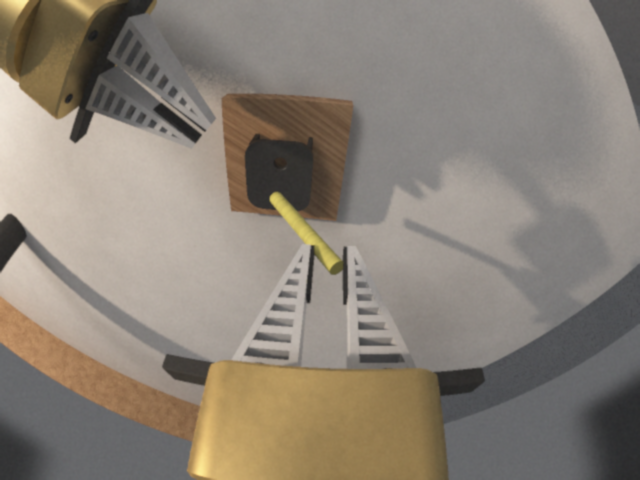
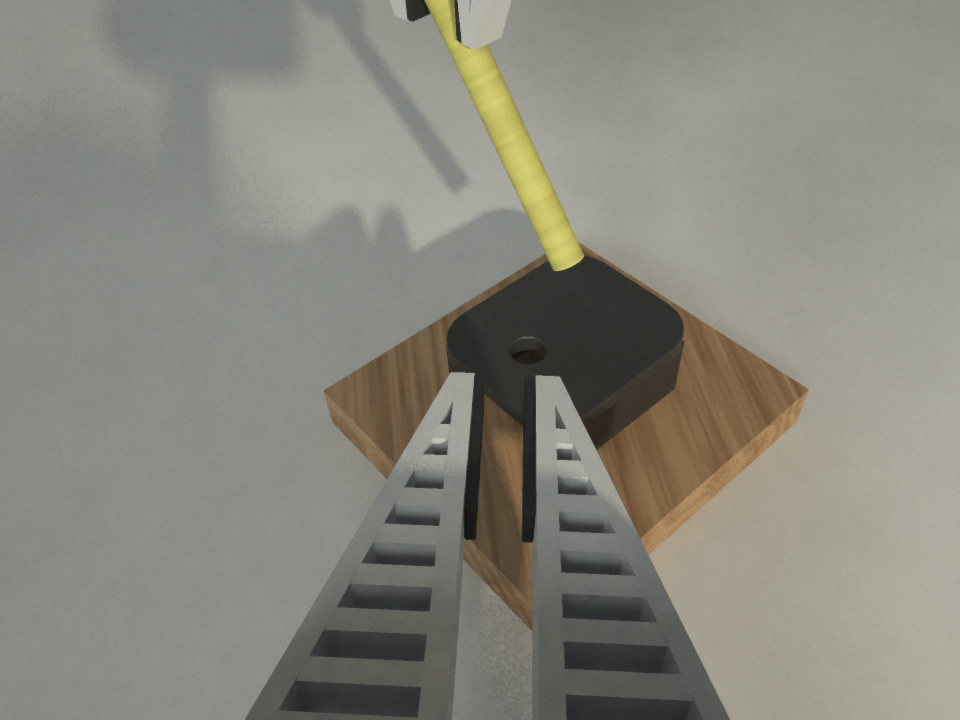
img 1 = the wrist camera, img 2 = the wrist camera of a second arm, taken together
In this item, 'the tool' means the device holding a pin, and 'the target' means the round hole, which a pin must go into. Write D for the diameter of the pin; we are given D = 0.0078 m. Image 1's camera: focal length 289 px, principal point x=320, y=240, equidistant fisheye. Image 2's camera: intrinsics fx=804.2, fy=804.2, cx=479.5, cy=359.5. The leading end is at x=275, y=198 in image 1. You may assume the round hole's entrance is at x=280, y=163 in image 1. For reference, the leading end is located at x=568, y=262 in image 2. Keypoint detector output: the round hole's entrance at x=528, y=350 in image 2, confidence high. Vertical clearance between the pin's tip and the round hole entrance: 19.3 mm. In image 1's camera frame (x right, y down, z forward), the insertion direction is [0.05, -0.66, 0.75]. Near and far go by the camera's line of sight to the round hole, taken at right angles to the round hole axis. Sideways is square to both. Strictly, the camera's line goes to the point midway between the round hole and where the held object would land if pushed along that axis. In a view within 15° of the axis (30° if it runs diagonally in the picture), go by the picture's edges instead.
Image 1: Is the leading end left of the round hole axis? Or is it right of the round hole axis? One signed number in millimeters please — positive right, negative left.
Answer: 4
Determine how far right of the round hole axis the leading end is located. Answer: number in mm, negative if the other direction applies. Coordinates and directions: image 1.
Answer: 4
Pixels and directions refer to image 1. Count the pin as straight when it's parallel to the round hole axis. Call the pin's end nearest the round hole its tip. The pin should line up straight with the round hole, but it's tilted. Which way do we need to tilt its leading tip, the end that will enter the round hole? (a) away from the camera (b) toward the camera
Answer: b
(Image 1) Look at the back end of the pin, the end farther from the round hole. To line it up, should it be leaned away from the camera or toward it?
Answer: Away
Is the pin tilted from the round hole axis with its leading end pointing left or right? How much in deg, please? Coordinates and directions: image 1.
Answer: left, 30 degrees
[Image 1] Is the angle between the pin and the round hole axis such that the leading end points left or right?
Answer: left
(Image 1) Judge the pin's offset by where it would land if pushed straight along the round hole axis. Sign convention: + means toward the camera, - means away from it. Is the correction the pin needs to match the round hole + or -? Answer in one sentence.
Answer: The correction is +.
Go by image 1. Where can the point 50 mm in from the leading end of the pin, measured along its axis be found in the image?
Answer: x=317, y=245
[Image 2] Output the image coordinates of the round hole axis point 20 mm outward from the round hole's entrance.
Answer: x=528, y=287
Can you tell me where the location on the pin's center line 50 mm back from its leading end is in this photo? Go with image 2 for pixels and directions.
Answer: x=470, y=52
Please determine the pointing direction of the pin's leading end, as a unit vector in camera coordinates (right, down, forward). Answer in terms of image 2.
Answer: [0.44, 0.82, 0.36]
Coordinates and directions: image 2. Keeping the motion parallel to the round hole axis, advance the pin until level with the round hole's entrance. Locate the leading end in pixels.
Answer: x=565, y=322
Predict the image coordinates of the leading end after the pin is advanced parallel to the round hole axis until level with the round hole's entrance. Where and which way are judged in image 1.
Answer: x=281, y=181
